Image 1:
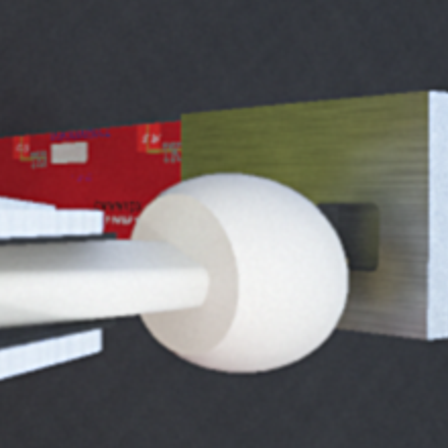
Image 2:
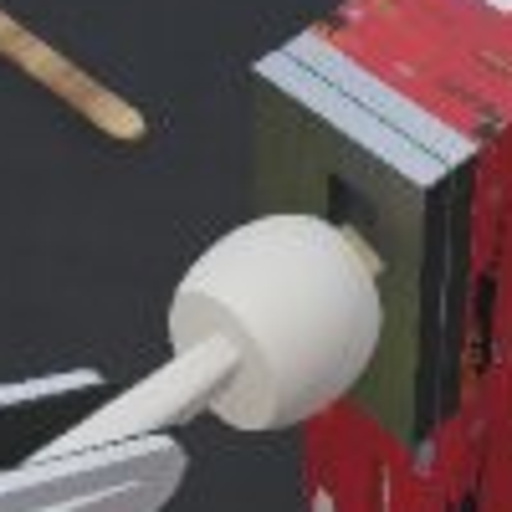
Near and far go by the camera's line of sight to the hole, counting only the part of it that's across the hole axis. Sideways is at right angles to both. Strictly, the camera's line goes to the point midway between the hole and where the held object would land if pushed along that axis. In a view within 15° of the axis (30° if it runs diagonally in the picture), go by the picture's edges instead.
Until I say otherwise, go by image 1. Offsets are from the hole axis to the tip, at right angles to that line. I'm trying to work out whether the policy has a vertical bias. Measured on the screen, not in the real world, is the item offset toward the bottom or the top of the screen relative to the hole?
Bottom
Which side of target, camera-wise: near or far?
Far.
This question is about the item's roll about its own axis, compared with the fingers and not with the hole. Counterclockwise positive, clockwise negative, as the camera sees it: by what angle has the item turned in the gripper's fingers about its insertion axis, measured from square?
-22°
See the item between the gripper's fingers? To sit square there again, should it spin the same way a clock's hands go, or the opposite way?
It should spin the opposite way to a clock's hands, by 22°.
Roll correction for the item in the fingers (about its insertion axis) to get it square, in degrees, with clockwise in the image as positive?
-22°
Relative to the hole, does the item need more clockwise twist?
No.
